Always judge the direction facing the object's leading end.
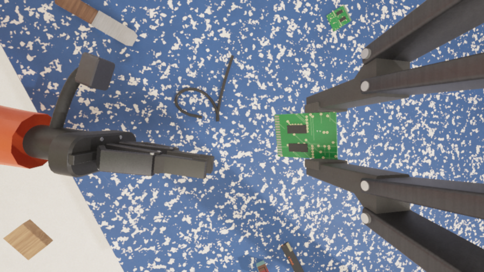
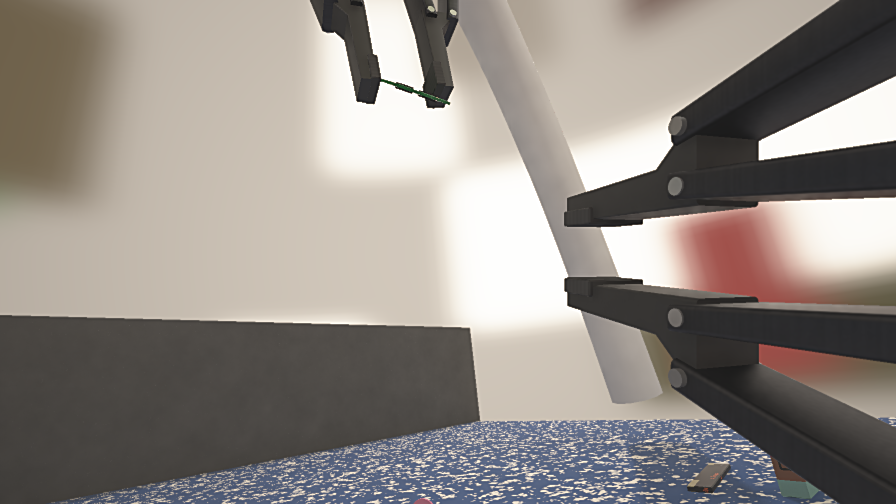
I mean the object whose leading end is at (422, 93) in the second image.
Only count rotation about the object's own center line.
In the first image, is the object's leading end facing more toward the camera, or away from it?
away

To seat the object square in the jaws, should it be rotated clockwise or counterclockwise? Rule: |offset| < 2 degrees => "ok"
counterclockwise
